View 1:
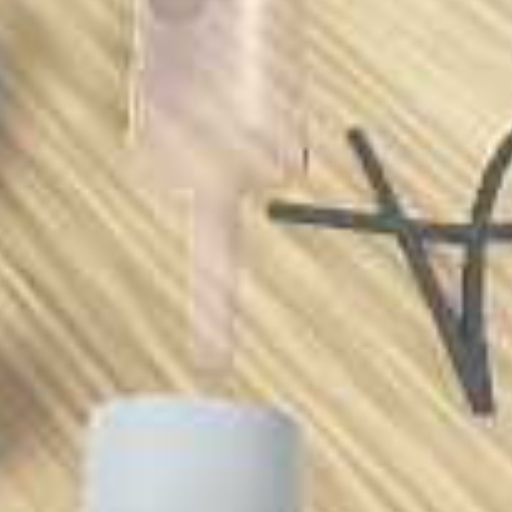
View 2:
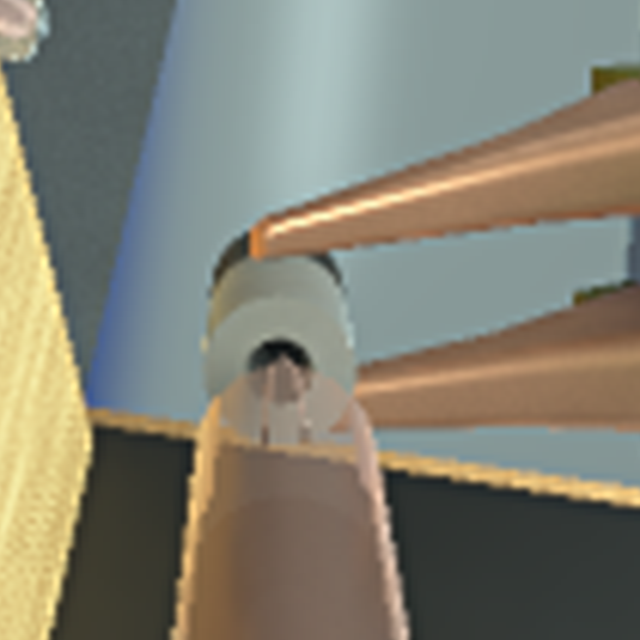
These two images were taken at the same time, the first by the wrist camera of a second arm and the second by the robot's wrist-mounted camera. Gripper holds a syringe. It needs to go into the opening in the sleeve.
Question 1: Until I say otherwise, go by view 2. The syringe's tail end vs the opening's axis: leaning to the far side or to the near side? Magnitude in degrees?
0°
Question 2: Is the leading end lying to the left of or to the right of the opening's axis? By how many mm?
0.5 mm right
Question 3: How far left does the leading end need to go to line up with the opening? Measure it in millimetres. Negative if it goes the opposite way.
+0.5
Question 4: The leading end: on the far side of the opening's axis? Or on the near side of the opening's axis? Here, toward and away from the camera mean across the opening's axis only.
near side
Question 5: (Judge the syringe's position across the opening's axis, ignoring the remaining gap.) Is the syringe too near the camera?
Yes
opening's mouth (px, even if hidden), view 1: (194, 421)
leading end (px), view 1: (213, 371)
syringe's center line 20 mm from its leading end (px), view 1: (216, 173)
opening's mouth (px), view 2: (279, 371)
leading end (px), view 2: (283, 373)
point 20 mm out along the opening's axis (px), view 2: (281, 442)
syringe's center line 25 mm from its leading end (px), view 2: (286, 468)
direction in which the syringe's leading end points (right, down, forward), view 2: [0.05, -0.11, 0.99]
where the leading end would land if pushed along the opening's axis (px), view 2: (283, 359)
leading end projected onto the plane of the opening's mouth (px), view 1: (212, 421)
